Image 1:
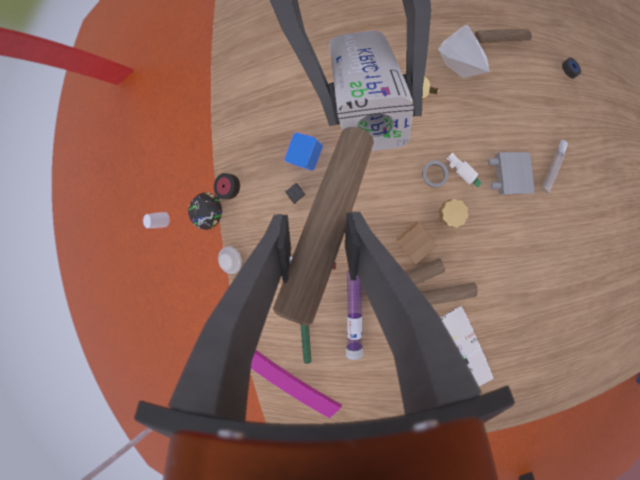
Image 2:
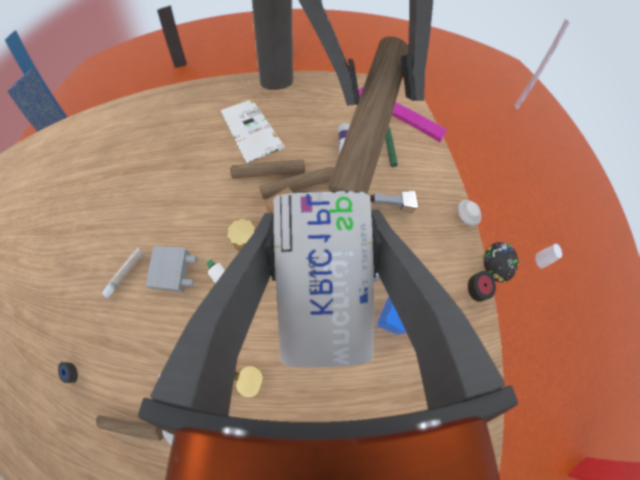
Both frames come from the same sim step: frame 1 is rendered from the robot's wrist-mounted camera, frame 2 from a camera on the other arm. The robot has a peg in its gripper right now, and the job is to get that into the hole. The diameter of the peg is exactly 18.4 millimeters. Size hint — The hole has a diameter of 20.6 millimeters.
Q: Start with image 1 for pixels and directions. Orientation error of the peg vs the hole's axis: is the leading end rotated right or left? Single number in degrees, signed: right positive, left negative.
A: 21
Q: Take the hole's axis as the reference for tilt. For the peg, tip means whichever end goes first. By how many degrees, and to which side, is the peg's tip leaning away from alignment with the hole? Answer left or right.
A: 21 degrees, right
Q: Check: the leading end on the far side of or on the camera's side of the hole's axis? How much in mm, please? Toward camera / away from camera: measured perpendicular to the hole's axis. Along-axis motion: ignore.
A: Far side, 1 mm
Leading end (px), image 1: (357, 136)
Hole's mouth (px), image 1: (376, 128)
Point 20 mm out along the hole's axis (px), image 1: (382, 159)
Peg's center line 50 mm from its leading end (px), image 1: (328, 218)
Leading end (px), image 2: (345, 197)
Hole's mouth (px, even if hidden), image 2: (322, 203)
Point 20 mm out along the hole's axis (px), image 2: (321, 162)
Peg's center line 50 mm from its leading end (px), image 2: (375, 107)
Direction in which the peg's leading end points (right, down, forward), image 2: [-0.33, 0.94, 0.02]
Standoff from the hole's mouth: 3 mm
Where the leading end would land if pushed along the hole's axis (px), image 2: (345, 203)
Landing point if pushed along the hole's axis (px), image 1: (357, 132)
